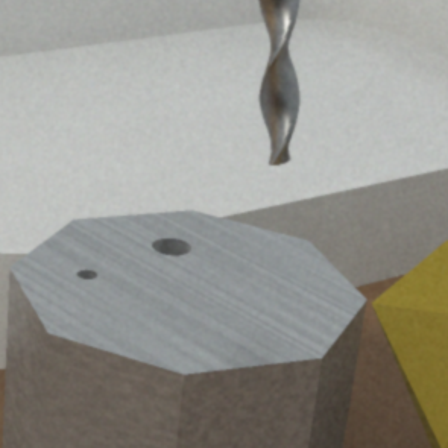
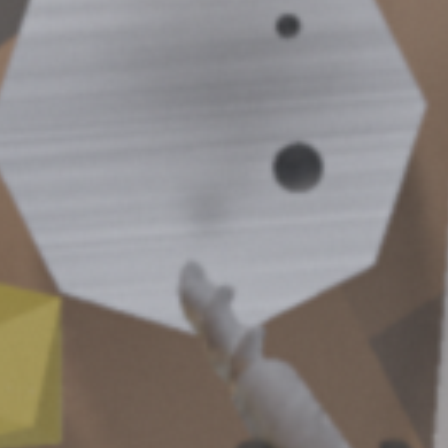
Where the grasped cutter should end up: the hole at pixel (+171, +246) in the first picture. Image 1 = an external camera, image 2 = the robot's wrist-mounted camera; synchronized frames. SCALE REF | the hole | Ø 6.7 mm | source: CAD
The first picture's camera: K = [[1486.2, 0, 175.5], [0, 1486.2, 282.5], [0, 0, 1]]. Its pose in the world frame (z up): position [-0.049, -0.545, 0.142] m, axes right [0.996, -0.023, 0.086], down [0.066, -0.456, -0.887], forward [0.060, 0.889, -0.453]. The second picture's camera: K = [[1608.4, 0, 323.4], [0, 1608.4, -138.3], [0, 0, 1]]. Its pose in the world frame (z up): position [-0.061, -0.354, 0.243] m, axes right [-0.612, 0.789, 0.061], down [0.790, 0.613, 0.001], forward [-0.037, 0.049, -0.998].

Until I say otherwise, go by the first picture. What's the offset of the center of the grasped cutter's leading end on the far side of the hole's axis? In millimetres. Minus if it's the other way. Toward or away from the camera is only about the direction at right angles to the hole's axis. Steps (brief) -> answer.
Leading end at [279, 161], hole at [171, 246]
Gap along the axis ≈ 18.2 mm
Pushed straight in, it lands at [266, 263]
Its miss has a component of 5.9 px to the near side
Scale that way ≈ 2.62 px/mm
Offset = 5.9 / 2.62 = 2.3 mm
So: -2.3

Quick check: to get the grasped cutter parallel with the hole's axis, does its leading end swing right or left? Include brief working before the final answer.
Leading end at [279, 161]
20 mm back along its center line: [279, 35]
If it were straight, that would be at [295, 40]
The difference has a component of 15.8 px left
At about 6.49 px/mm, that's 15.8 / 6.49 = 2.4 mm
Its back end leans asin(2.4 / 20) = 7° that way, so its leading end points right
So: left

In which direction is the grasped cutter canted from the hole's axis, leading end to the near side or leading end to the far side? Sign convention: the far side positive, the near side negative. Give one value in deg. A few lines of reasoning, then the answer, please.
If it were straight, the grasped cutter would be seen about 68° from end-on
It's seen about 76° from end-on
Its back end leans 76 - 68 = 8° to the far side, so its leading end points to the near side
So: -8

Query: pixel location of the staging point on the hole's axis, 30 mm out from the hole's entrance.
[187, 75]

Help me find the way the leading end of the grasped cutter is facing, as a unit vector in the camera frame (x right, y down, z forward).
[0.03, 0.95, 0.32]

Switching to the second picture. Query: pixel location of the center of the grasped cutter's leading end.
[198, 284]

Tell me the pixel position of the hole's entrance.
[298, 167]

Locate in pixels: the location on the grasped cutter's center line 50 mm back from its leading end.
[292, 432]

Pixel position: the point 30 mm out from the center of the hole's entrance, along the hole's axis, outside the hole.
[310, 219]

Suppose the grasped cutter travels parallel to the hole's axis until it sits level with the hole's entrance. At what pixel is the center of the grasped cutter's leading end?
[200, 247]
